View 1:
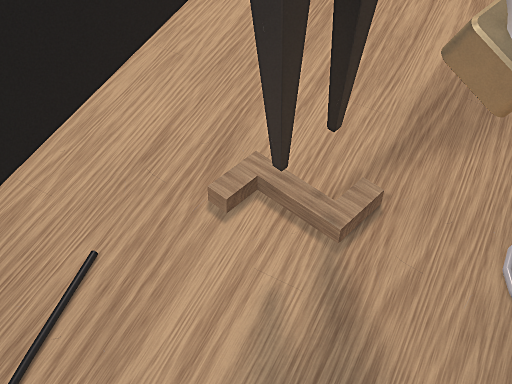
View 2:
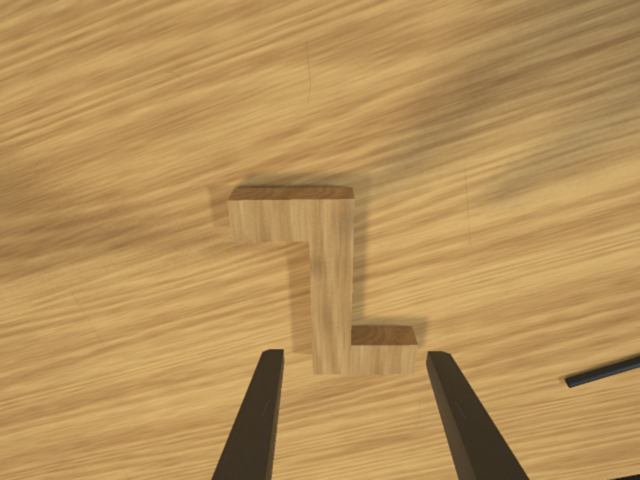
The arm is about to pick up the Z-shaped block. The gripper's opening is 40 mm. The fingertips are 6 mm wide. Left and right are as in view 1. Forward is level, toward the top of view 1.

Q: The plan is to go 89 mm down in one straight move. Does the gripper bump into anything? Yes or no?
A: Yes
